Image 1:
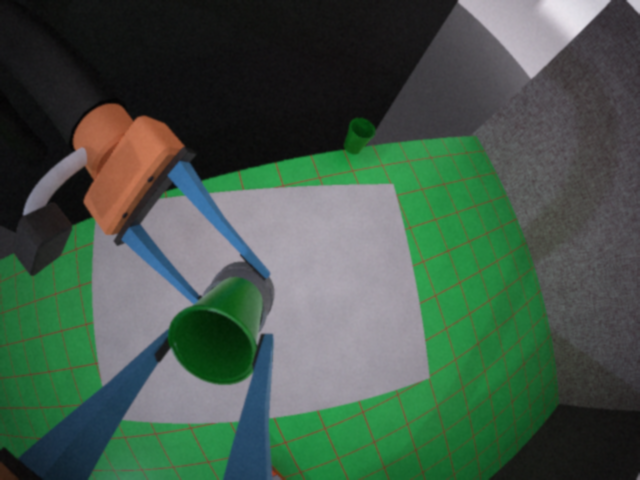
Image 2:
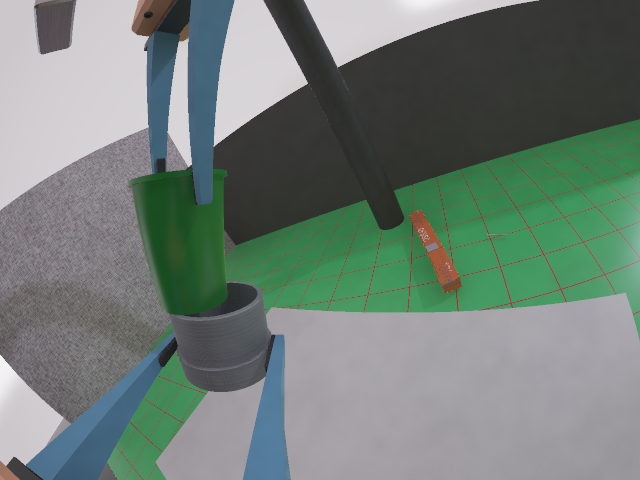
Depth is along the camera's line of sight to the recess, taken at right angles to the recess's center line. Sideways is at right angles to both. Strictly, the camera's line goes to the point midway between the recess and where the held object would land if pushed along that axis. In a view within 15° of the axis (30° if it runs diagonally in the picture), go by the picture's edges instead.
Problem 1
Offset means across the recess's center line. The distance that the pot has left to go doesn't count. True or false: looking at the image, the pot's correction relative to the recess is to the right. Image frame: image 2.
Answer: True

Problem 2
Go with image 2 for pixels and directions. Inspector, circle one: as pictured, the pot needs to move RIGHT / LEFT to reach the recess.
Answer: Right
